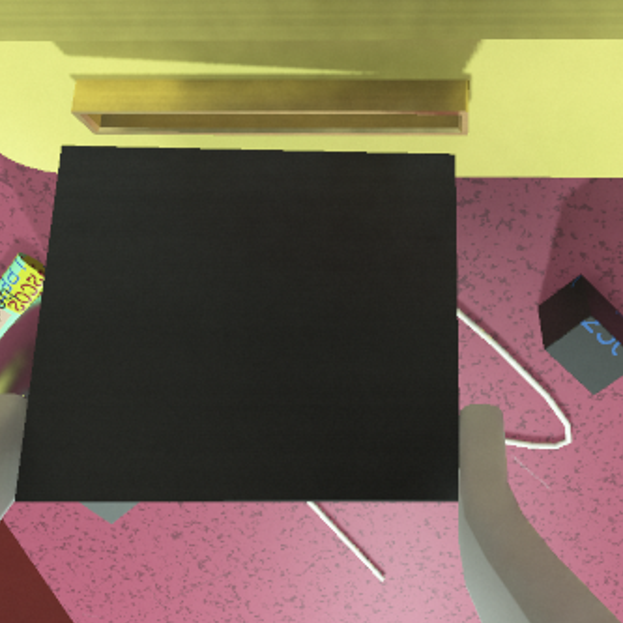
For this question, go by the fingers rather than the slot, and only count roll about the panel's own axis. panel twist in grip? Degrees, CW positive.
+6.0°
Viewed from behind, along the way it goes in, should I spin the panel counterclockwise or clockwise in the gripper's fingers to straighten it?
counterclockwise
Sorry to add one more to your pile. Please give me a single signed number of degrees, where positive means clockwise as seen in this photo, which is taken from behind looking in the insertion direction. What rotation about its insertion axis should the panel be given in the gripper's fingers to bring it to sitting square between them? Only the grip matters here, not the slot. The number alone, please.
-6.0
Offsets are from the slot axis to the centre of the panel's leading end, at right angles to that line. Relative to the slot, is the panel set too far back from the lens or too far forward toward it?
Too far forward toward the lens, 6.5 mm.
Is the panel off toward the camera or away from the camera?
toward the camera
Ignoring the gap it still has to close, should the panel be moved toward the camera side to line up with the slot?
No
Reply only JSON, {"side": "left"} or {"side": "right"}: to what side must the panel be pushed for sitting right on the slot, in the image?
{"side": "right"}
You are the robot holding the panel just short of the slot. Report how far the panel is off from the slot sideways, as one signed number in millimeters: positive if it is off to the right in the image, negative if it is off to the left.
-1.3 mm
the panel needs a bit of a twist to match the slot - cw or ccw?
ccw
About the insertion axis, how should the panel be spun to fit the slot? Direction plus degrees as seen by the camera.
CCW 6.0°
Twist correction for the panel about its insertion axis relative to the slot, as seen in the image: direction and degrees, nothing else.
counterclockwise 6.0°
